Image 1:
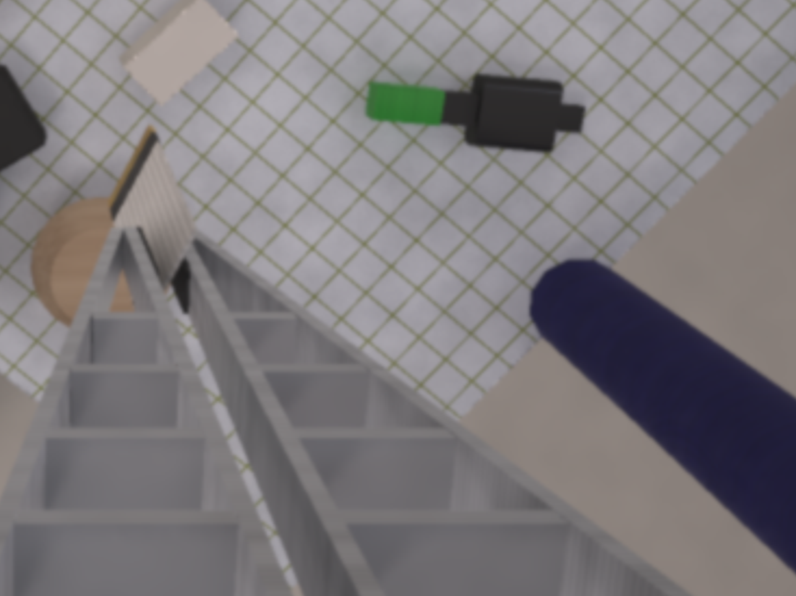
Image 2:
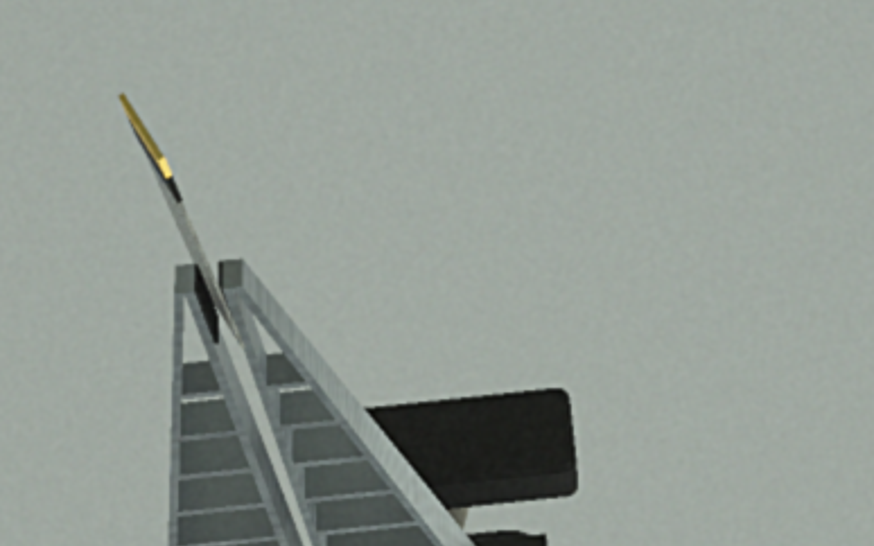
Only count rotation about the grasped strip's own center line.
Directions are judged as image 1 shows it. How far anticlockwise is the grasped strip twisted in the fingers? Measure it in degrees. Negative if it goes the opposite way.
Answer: -25.6
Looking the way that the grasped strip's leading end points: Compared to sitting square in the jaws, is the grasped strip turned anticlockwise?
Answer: No
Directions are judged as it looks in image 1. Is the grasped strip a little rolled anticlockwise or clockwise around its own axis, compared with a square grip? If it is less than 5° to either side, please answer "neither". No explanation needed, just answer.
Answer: Clockwise
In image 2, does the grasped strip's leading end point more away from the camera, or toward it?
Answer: Toward
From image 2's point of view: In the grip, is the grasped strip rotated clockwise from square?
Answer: No
